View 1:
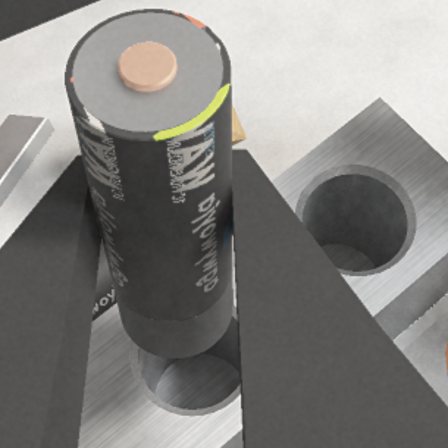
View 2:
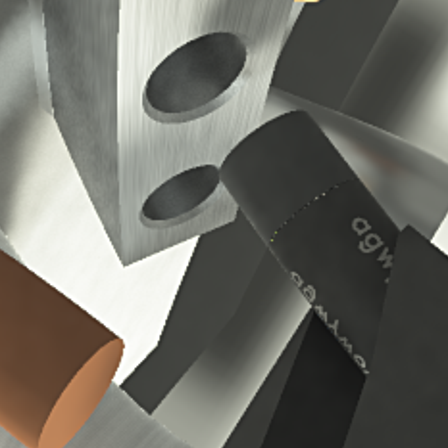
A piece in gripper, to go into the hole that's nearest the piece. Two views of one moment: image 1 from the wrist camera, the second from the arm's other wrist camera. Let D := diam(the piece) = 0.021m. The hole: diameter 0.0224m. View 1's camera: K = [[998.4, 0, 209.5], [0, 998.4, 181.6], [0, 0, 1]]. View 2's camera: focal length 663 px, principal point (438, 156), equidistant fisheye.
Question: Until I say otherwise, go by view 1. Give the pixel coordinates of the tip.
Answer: (176, 305)
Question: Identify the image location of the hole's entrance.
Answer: (192, 351)
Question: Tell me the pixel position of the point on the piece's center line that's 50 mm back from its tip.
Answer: (158, 157)
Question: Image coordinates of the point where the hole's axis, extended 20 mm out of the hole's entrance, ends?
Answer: (188, 323)
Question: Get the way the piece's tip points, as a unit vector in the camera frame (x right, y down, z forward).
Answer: [0.02, 0.53, 0.85]
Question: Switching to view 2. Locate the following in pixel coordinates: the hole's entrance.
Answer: (200, 79)
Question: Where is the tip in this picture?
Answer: (264, 145)
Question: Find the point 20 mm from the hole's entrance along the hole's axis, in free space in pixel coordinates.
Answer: (248, 156)
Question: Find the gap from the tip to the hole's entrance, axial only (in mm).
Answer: 18.8 mm
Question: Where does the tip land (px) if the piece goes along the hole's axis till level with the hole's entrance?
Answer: (219, 76)
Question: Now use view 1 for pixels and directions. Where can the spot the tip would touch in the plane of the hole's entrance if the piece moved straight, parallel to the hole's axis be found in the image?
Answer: (181, 333)
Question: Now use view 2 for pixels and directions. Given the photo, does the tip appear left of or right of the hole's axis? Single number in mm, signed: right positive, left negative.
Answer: 3.6
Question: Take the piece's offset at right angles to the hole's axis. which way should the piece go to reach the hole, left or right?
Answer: left
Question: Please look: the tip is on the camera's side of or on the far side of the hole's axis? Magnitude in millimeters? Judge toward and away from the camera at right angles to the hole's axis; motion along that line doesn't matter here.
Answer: Far side, 2.5 mm
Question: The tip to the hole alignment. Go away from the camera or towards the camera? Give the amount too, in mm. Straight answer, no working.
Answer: Towards, 2.5 mm
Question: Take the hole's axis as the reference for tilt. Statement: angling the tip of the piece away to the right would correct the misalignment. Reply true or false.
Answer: true
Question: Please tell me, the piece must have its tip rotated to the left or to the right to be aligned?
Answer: To the right.
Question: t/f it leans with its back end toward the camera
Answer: false
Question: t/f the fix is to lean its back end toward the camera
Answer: true
